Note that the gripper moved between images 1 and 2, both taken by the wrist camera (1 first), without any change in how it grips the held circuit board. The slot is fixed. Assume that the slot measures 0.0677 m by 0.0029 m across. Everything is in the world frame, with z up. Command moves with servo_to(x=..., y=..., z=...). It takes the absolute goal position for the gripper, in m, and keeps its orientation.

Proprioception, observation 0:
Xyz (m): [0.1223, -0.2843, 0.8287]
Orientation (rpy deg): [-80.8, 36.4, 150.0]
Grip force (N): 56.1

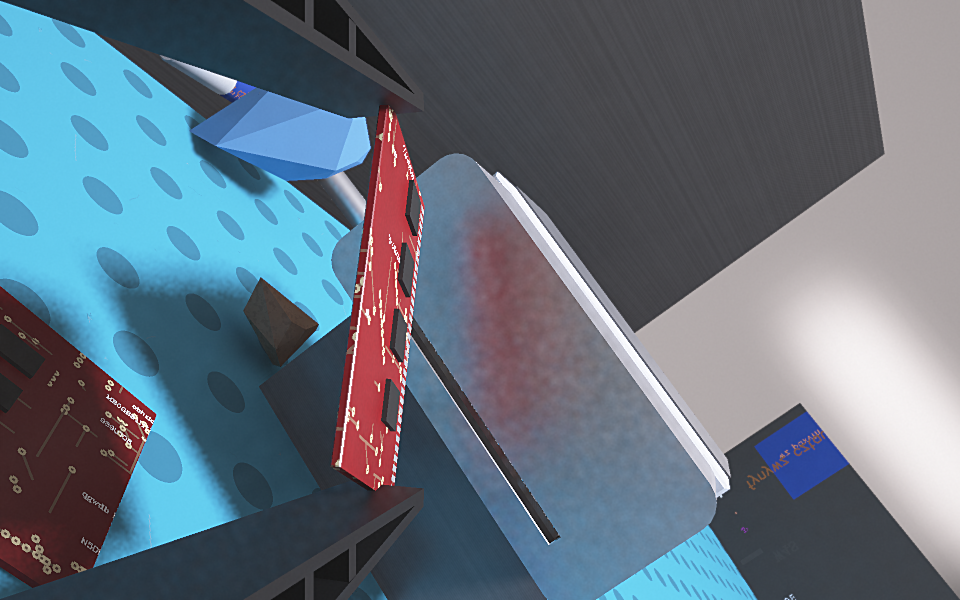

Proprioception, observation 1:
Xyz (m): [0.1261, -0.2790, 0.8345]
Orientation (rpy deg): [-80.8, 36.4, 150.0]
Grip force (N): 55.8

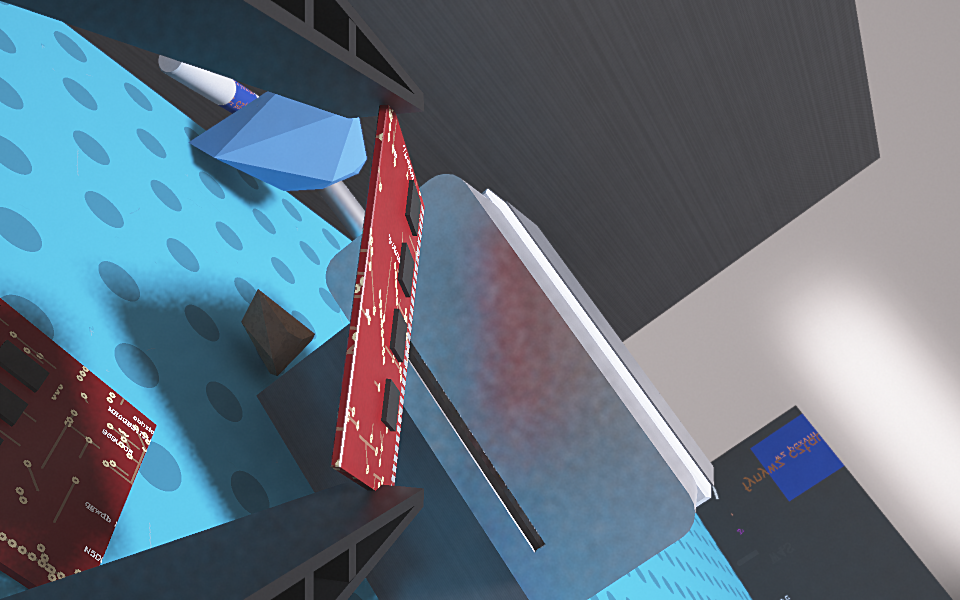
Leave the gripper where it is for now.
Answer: servo_to(x=0.1261, y=-0.2790, z=0.8345)

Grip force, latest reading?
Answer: 55.8 N
